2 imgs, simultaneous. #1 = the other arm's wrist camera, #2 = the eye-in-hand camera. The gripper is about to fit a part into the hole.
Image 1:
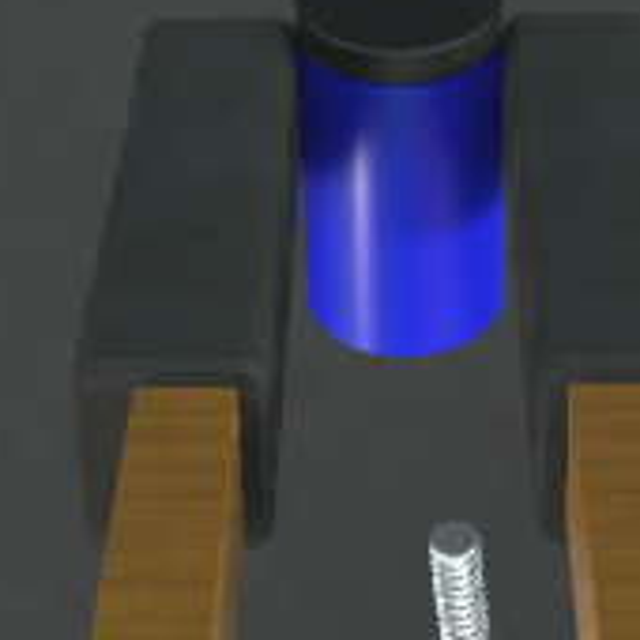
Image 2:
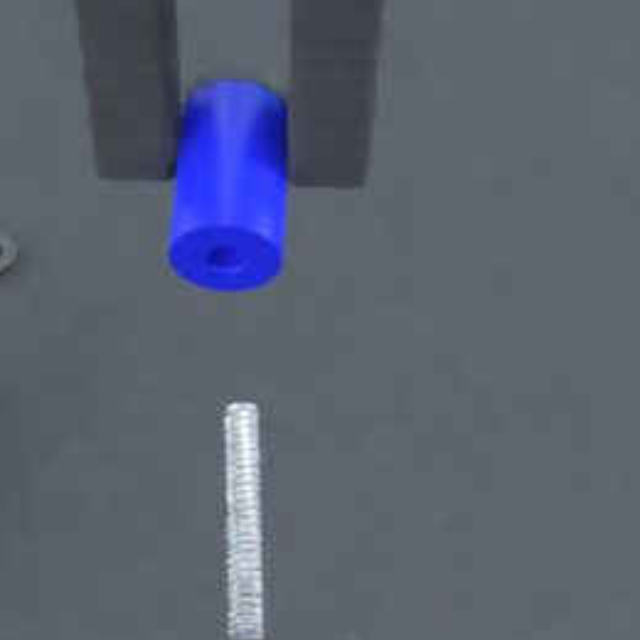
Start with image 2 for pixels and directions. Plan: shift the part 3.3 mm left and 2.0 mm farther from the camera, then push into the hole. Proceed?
No. Tilt the part's tail end 4 degrees left, pivoting on its leading end. Then make that move, and push it straight in.
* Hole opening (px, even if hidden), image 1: (404, 289)
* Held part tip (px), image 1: (453, 538)
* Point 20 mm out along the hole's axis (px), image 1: (408, 498)
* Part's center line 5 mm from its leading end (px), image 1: (459, 586)
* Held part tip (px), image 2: (241, 411)
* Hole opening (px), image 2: (225, 259)
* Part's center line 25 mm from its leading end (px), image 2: (246, 615)
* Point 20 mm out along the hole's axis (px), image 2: (214, 400)
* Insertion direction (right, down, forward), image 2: [0.07, -0.88, 0.47]
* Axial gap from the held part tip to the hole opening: 22.3 mm
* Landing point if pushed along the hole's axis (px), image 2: (252, 251)
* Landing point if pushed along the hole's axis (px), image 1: (452, 306)
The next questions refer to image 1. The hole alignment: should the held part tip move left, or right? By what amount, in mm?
Left, 3.4 mm
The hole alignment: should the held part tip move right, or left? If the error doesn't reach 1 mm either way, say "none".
Left
